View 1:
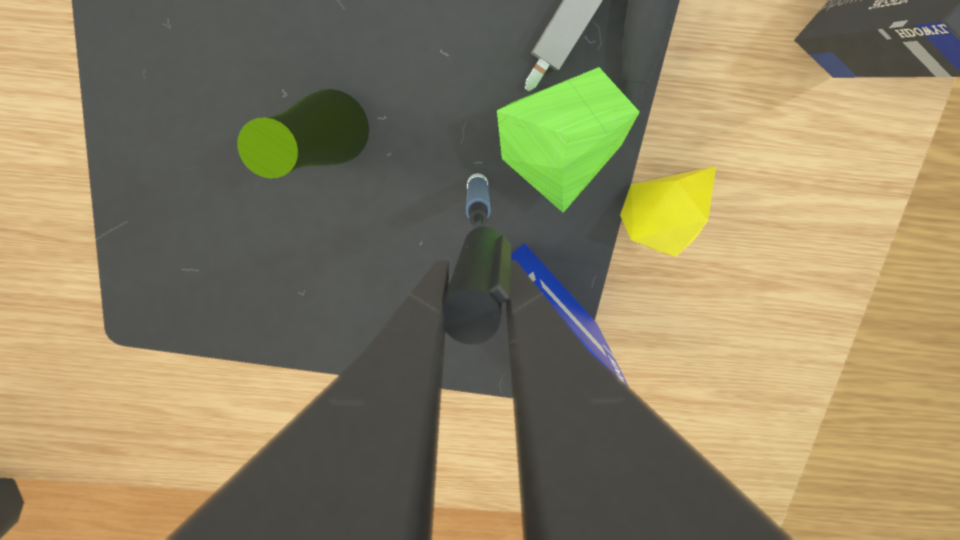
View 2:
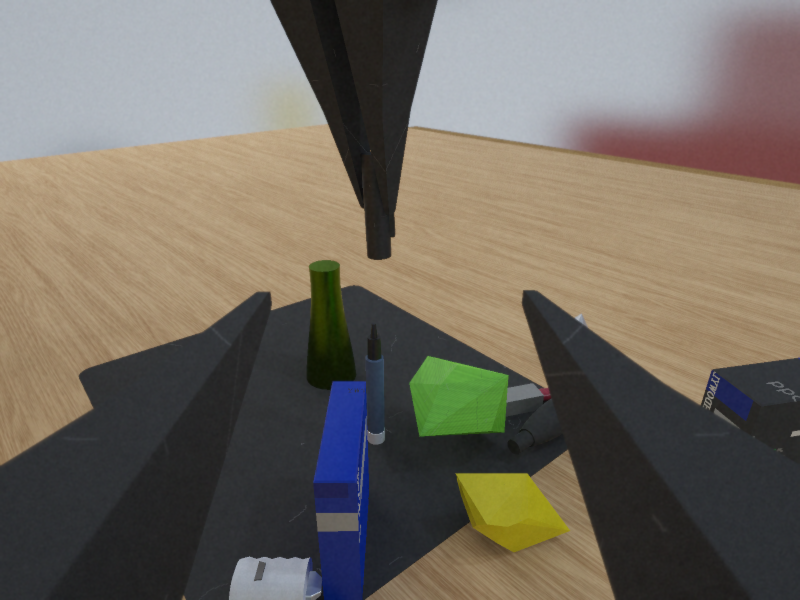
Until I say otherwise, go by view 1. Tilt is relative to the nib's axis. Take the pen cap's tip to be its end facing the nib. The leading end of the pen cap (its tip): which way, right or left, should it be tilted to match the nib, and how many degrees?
Left, 4°
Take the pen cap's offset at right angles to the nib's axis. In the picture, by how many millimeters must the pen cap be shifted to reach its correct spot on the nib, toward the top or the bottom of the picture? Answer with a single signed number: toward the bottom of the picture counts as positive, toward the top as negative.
+4 mm
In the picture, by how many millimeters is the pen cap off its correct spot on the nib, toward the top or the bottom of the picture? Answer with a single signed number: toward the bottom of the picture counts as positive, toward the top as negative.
-4 mm
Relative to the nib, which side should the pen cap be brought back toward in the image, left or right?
Left
